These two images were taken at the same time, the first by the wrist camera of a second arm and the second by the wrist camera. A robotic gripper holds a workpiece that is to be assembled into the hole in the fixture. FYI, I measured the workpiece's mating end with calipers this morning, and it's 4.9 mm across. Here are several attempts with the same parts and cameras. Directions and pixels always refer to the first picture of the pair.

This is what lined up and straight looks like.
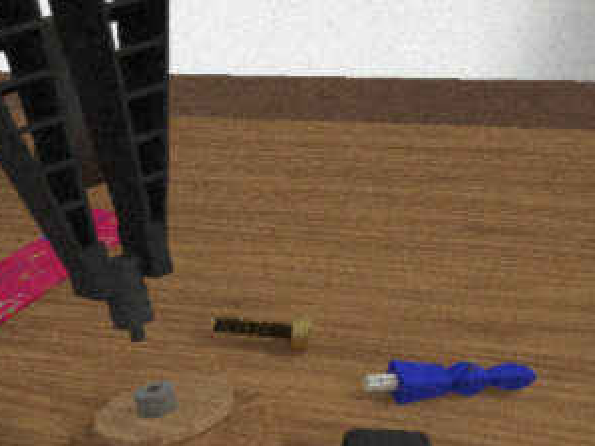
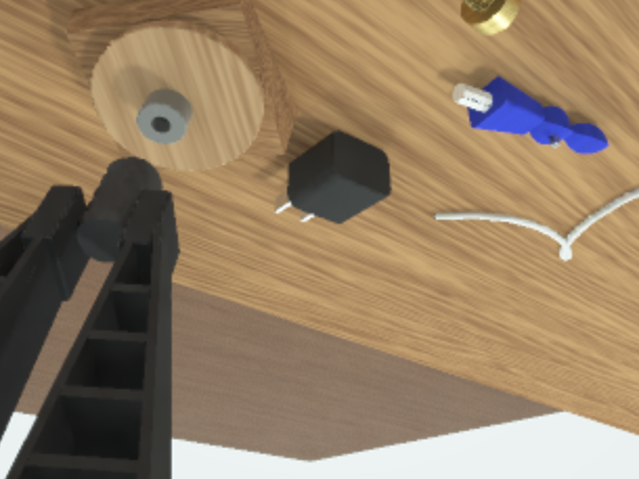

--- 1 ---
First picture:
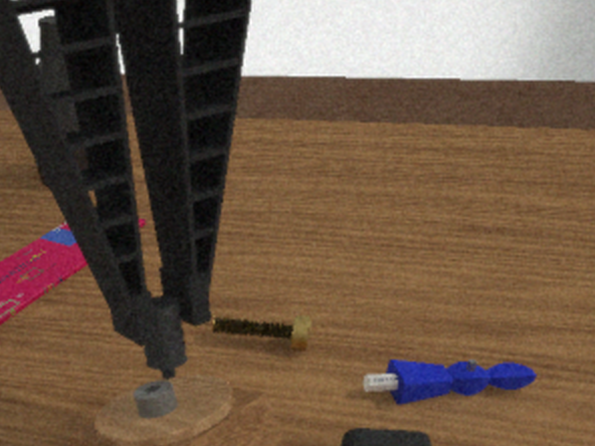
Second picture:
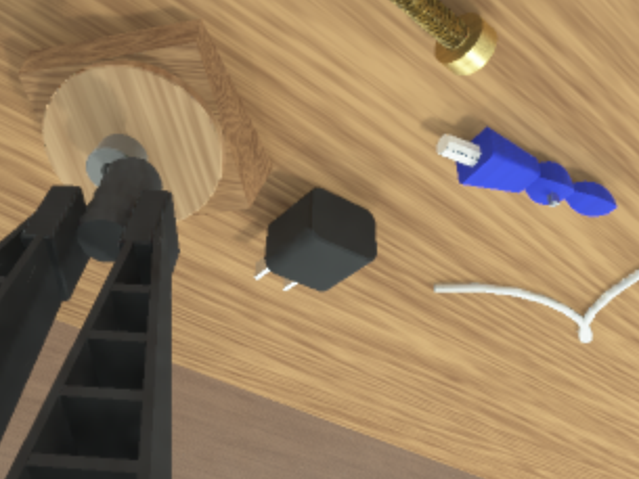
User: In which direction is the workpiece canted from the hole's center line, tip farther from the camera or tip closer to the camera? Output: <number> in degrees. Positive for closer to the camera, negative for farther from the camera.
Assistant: -5
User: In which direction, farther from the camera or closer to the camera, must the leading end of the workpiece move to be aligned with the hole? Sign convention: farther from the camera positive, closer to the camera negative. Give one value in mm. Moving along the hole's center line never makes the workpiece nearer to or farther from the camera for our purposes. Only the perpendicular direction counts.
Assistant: -6.2

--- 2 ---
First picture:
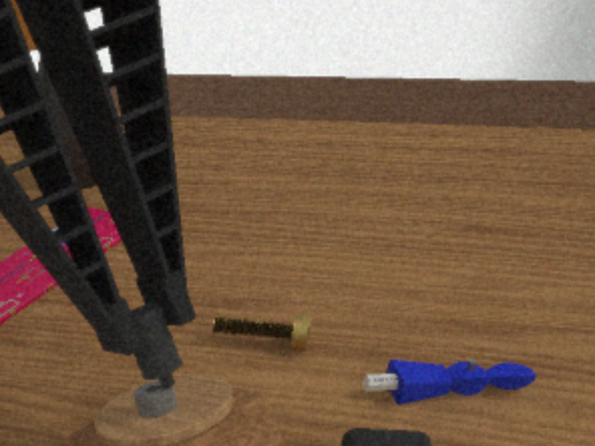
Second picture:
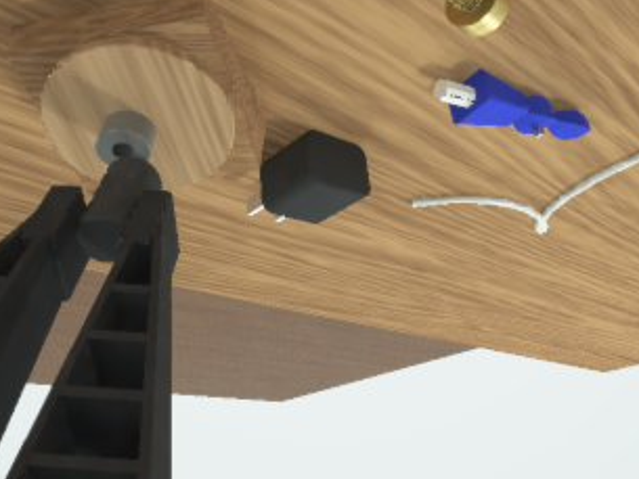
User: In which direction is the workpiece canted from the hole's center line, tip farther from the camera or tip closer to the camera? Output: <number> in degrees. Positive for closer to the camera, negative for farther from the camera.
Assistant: 2
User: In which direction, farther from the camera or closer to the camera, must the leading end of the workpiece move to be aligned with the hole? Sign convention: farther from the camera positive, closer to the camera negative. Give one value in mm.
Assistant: 2.2

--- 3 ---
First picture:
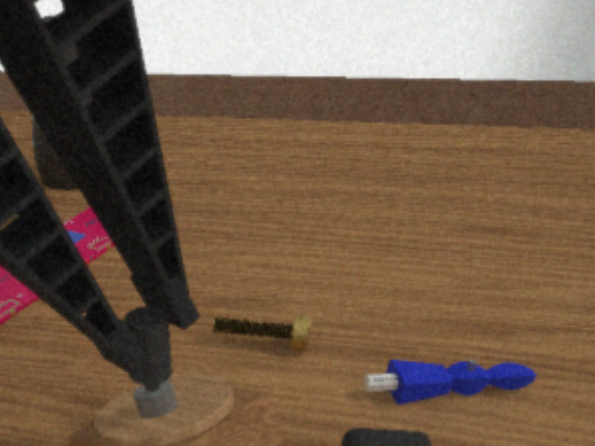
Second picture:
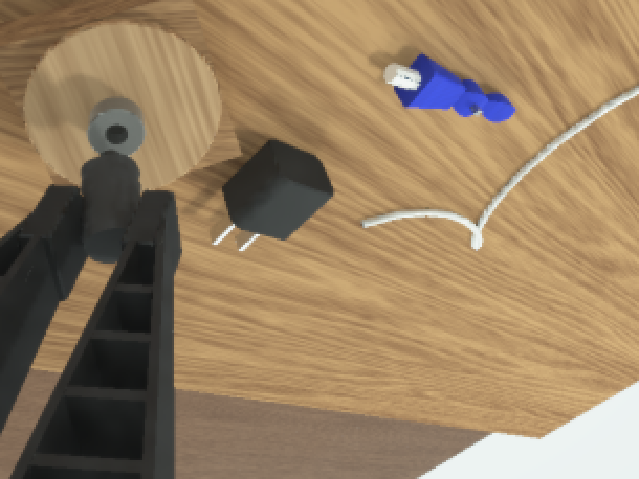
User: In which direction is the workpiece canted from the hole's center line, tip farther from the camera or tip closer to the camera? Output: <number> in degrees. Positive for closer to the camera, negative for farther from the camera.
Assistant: -18
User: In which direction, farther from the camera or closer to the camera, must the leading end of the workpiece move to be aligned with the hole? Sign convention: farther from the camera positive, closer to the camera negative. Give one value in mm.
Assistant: 4.9

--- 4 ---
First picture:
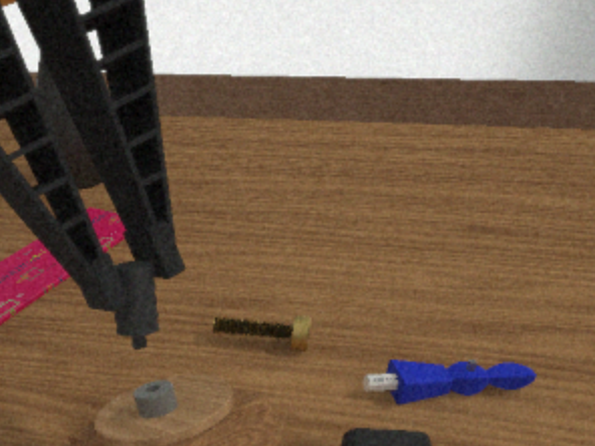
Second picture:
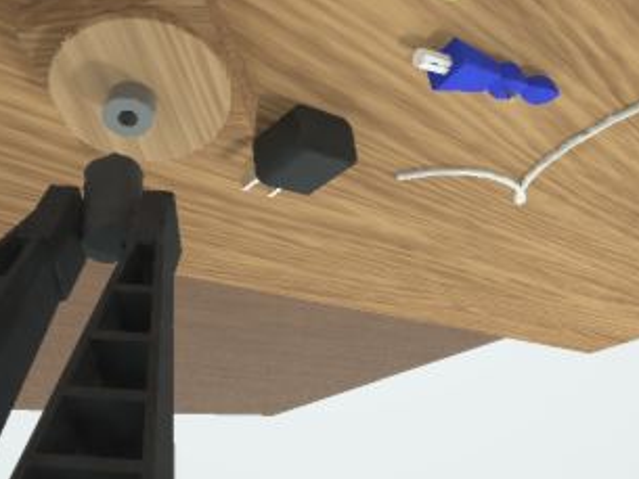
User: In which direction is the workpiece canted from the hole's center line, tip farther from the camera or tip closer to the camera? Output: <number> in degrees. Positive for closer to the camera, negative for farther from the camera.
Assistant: 0
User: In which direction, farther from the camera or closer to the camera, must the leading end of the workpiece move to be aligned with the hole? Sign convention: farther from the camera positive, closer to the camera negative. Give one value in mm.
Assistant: 1.1
